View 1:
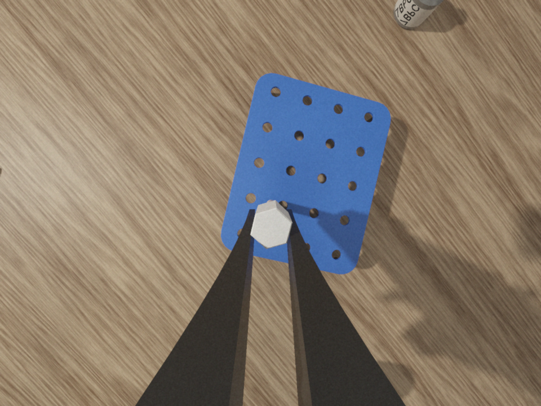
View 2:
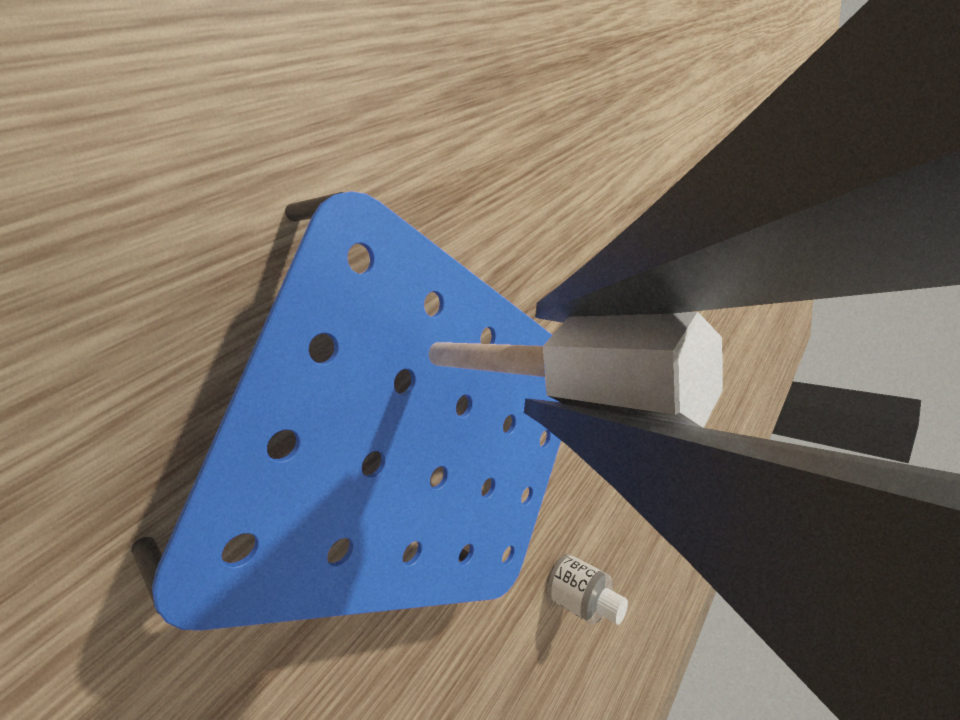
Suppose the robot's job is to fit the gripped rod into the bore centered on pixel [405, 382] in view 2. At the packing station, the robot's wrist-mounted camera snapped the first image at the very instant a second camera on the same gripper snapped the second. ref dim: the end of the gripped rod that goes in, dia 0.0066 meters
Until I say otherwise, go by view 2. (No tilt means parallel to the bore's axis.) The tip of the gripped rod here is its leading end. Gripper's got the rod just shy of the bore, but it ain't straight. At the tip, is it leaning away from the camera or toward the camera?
Away

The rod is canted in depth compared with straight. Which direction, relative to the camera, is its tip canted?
Away from the camera

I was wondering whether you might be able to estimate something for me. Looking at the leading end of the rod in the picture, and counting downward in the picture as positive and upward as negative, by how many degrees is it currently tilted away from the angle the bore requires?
+4°

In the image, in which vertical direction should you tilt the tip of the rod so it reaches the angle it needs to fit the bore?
Up

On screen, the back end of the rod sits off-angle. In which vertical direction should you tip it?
Down

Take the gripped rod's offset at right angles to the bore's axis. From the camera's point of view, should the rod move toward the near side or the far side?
Toward the near side.

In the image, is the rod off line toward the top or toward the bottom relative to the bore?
Toward the top
